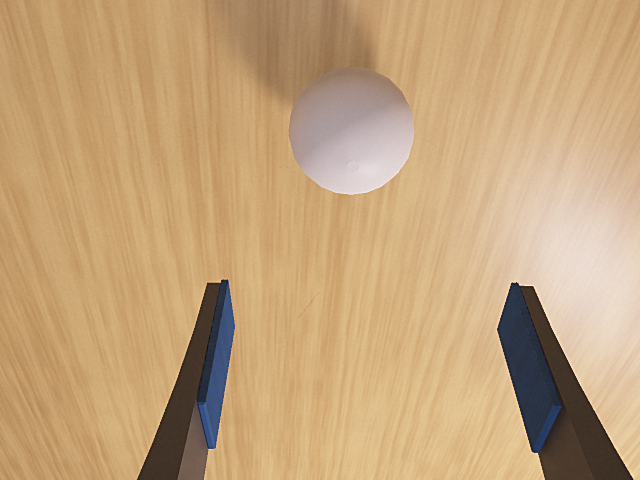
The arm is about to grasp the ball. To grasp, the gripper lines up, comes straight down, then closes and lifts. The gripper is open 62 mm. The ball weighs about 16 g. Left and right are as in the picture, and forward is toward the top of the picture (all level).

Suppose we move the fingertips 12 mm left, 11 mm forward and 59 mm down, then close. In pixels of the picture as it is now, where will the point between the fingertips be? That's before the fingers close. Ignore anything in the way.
(318, 132)

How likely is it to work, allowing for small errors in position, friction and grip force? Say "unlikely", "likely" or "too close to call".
likely
